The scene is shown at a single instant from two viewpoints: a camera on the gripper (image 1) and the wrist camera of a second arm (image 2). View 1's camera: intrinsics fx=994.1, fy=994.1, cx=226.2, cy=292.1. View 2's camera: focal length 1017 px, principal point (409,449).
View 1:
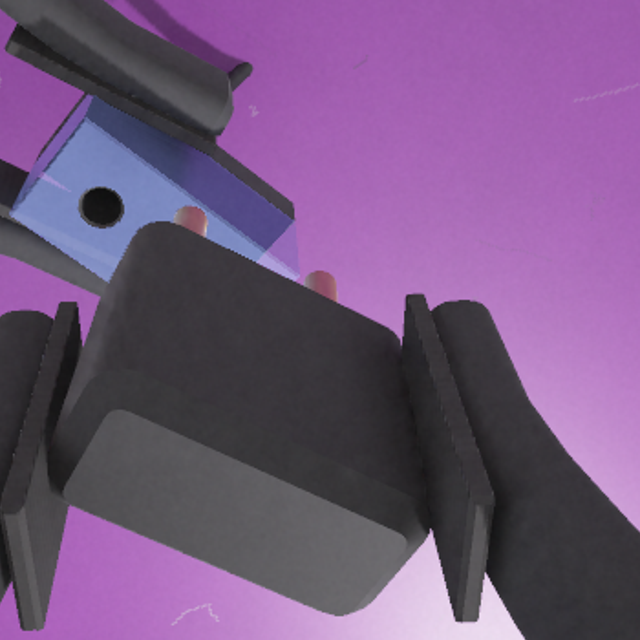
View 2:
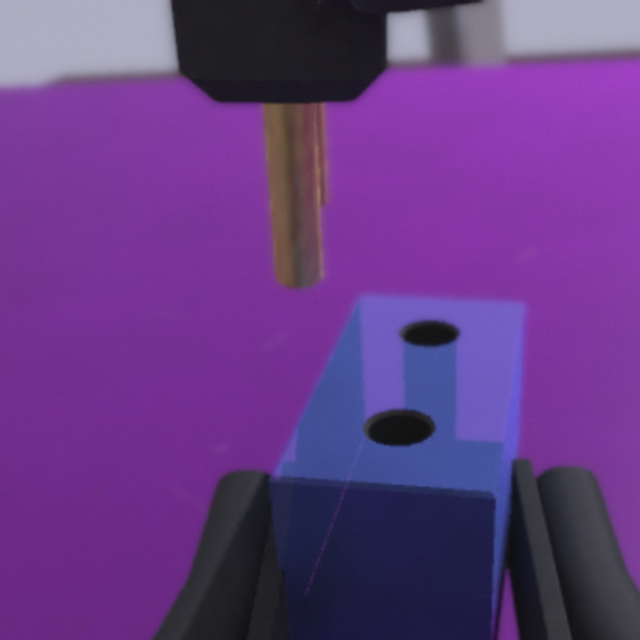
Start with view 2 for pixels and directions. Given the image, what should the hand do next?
Turn the grasped item 11° clockwise, as seen from its tail end. Shift the grasped item 10 mm right and 11 mm to the near side. Then guide it straight in.
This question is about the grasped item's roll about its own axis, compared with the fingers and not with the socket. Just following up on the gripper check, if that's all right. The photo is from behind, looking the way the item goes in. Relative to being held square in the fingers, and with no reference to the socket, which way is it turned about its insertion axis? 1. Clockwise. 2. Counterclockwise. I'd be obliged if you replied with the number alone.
1
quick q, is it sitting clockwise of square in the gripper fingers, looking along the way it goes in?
yes
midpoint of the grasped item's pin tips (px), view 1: (256,251)
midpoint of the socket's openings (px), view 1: (156,246)
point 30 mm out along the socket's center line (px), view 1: (134,365)
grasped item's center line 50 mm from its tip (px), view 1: (235,518)
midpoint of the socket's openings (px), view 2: (415,376)
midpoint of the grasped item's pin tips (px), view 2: (304,240)
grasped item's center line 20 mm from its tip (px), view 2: (292,25)
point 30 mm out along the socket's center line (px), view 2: (410,44)
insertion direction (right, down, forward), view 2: [0.02, 0.85, 0.53]
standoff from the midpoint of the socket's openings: 10 mm
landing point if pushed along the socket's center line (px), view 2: (311,332)
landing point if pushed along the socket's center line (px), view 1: (255,218)
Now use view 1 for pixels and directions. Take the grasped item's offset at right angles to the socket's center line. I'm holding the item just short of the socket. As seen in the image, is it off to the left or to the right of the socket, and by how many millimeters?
To the right, 14 mm
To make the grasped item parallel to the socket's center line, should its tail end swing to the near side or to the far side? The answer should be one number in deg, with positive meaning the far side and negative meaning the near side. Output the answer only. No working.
0
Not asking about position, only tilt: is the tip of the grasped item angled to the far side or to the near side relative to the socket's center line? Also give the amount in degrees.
0°
